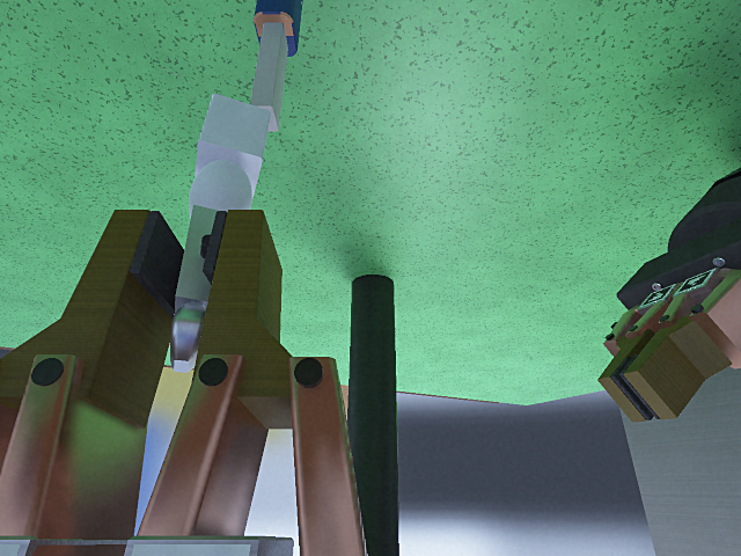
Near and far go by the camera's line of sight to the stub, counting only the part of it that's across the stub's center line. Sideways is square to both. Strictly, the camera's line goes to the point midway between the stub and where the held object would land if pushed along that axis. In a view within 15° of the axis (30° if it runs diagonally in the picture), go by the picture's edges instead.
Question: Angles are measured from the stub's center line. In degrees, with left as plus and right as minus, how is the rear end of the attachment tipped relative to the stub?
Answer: +2°
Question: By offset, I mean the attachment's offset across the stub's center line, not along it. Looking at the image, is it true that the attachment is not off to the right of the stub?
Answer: Yes
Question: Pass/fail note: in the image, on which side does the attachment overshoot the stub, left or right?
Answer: Left
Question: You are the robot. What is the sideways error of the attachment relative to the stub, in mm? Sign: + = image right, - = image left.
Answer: -6.8 mm
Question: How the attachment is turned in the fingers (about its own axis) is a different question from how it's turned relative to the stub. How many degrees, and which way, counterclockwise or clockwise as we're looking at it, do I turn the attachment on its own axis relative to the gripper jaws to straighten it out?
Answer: 22 degrees counterclockwise
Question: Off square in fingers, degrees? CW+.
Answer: +22°
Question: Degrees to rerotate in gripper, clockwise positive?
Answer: -22°
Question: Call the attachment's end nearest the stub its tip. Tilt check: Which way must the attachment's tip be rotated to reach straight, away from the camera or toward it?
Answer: The tip must be rotated 5° toward the camera.
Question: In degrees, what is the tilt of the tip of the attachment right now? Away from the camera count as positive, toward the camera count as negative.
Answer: +5°
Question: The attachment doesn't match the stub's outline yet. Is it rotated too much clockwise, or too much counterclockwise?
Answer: It's rotated too much clockwise.
